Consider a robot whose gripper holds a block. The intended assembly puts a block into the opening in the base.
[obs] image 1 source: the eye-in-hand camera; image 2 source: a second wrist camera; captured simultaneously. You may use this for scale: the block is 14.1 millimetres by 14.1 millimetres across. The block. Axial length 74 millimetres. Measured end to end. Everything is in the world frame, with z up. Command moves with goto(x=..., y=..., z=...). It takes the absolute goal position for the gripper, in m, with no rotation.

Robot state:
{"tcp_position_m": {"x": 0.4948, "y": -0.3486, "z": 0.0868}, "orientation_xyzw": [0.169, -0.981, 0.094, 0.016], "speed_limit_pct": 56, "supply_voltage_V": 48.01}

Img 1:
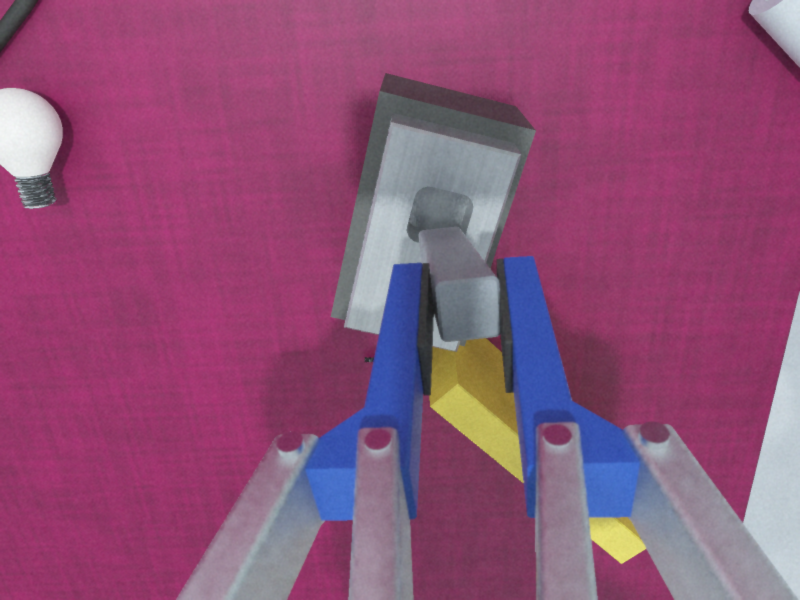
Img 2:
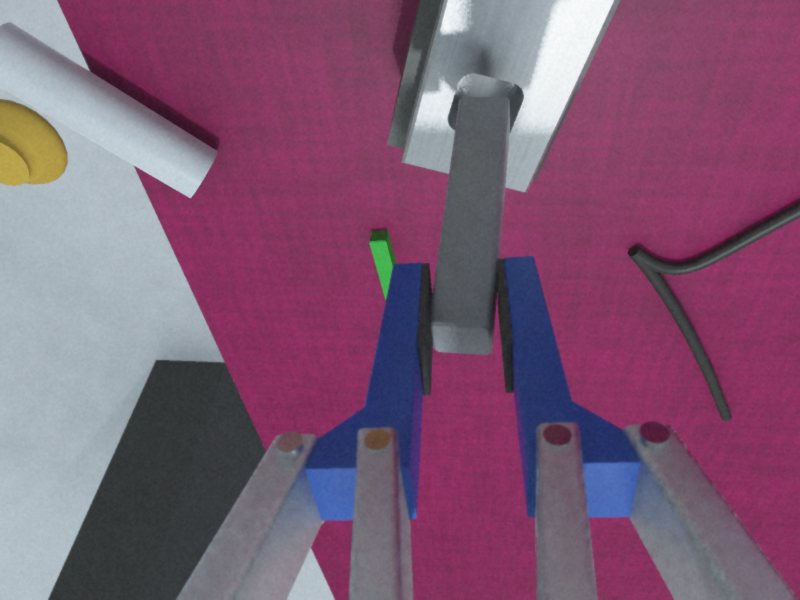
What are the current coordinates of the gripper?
{"x": 0.4948, "y": -0.3486, "z": 0.0868}

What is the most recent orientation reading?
[0.169, -0.981, 0.094, 0.016]

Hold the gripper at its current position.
goto(x=0.4948, y=-0.3486, z=0.0868)
